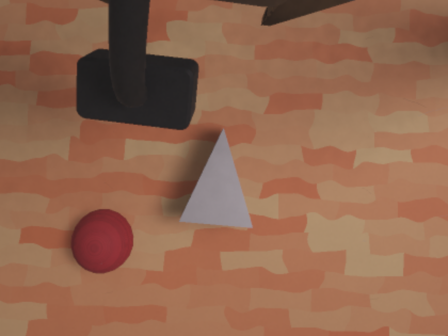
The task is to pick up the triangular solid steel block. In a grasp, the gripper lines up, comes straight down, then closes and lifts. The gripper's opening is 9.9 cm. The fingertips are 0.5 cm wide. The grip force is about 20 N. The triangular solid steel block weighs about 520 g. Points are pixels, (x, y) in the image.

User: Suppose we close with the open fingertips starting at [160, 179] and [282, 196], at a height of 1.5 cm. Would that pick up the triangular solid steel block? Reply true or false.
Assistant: true
